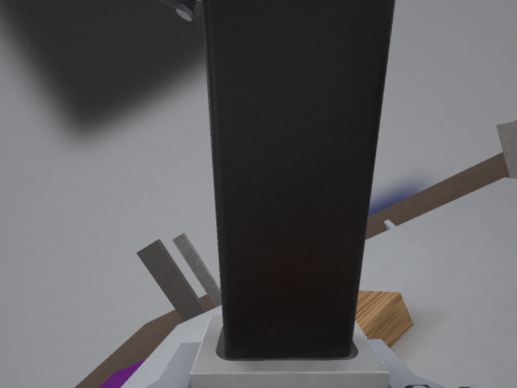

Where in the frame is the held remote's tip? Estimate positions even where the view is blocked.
(285, 341)
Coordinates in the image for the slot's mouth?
(284, 337)
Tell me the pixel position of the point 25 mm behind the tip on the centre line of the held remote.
(287, 262)
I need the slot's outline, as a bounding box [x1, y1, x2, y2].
[216, 320, 357, 360]
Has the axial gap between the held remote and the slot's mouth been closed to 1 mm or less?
Yes
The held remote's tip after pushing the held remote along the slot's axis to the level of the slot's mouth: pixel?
(285, 341)
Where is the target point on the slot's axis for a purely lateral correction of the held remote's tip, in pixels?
(284, 337)
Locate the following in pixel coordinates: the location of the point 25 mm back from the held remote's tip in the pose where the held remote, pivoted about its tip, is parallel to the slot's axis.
(288, 262)
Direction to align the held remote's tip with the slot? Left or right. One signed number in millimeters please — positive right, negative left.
0
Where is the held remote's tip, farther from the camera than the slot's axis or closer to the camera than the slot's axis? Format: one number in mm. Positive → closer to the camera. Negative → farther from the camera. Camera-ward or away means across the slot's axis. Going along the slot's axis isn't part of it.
2
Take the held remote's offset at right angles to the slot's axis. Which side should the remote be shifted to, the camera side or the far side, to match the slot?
The far side, 2 mm.
